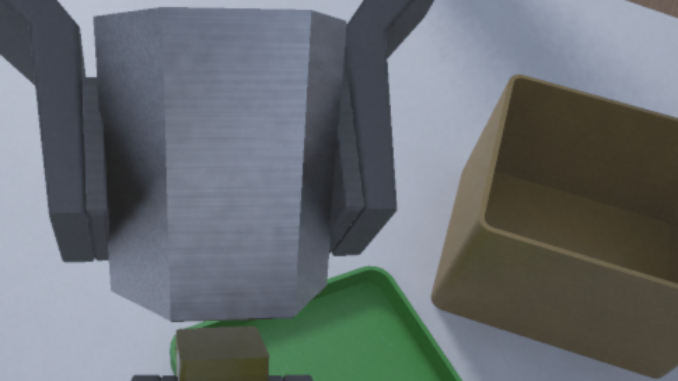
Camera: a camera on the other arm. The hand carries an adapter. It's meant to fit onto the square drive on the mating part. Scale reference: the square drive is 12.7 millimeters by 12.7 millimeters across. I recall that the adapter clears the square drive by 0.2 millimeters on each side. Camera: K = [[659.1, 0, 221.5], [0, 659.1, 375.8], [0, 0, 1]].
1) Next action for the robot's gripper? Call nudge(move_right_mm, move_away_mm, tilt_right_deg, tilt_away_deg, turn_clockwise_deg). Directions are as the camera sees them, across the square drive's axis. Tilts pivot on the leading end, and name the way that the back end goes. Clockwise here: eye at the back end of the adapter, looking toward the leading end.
nudge(0.0, -0.1, 0, 0, 0)
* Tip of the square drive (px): (220, 342)
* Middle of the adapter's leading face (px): (220, 289)
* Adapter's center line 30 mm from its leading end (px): (222, 55)
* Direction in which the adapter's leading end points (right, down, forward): [-0.01, 0.91, 0.41]
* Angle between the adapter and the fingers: 36 deg
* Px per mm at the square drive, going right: 6.8
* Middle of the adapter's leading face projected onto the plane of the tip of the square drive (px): (220, 342)
